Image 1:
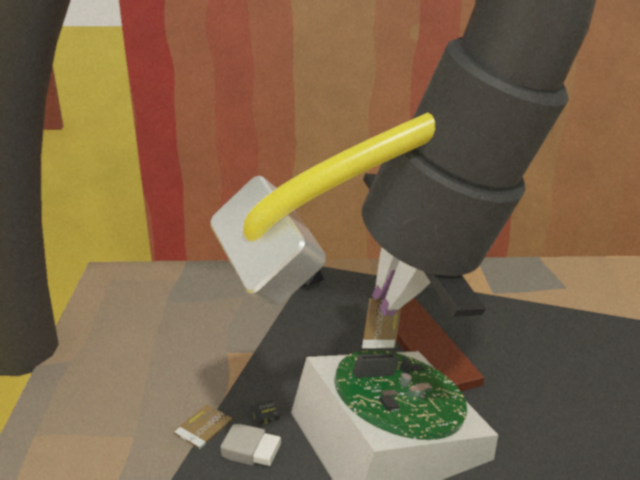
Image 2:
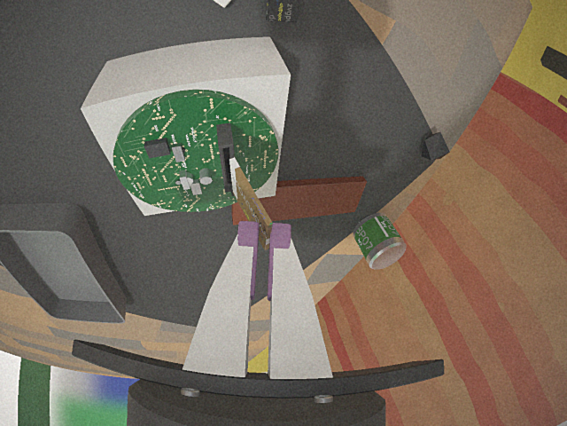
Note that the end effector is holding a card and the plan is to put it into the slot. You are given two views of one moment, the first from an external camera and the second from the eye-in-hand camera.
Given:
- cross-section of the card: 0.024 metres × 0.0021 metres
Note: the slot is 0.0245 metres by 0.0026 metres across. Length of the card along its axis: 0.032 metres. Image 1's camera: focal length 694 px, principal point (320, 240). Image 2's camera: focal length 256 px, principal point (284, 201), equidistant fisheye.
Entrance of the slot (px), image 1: (378, 356)
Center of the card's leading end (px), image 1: (378, 347)
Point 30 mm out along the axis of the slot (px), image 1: (391, 316)
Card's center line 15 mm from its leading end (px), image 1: (382, 324)
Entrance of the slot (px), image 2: (228, 167)
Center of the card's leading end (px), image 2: (233, 176)
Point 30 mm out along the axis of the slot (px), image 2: (237, 228)
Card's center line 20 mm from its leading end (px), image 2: (254, 213)
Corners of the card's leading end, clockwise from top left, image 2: (229, 159), (234, 157), (237, 190), (232, 192)
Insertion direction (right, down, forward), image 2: [-0.23, -0.83, 0.50]
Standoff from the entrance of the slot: 5.7 mm
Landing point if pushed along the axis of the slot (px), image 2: (231, 166)
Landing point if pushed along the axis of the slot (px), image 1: (376, 354)
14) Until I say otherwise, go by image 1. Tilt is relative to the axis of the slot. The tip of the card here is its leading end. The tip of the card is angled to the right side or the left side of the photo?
It is angled to the right side.
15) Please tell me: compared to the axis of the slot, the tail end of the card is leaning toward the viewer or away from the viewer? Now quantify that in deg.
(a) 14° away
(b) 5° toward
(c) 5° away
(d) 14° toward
a
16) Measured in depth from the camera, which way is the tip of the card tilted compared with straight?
Toward the camera
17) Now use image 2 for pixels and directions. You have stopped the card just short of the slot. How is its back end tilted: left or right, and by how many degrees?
Right, 16°
